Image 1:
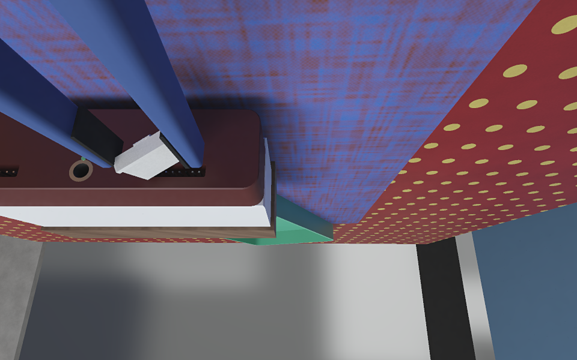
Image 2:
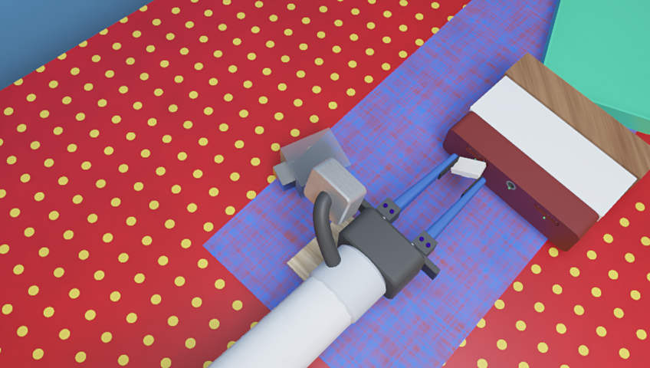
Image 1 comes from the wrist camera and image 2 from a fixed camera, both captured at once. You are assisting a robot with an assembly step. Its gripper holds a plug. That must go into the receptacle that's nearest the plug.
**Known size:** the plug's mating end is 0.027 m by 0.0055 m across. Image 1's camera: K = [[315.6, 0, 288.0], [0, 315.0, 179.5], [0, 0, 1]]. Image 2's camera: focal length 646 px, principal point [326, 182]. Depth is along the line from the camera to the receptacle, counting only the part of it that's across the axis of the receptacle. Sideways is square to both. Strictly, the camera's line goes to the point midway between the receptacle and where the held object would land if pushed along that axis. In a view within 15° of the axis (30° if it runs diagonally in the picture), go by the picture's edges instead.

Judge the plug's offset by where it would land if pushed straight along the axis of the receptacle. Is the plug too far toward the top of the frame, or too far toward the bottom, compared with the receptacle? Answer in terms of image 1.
Too far toward the top
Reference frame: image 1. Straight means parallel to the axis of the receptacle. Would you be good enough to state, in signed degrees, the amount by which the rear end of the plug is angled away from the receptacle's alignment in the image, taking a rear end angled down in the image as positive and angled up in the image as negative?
+6.3°
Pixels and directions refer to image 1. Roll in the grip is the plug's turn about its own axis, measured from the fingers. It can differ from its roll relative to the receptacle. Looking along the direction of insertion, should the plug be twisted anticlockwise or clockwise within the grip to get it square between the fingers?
clockwise
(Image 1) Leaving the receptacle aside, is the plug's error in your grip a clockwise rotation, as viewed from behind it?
No
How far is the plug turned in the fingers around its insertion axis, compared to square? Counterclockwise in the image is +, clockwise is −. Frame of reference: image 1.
26.6°
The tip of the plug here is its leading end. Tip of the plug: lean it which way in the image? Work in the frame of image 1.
Left
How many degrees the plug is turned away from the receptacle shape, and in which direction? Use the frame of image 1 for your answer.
25.8° counterclockwise
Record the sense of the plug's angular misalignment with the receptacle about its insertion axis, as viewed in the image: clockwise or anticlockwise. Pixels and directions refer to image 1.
anticlockwise
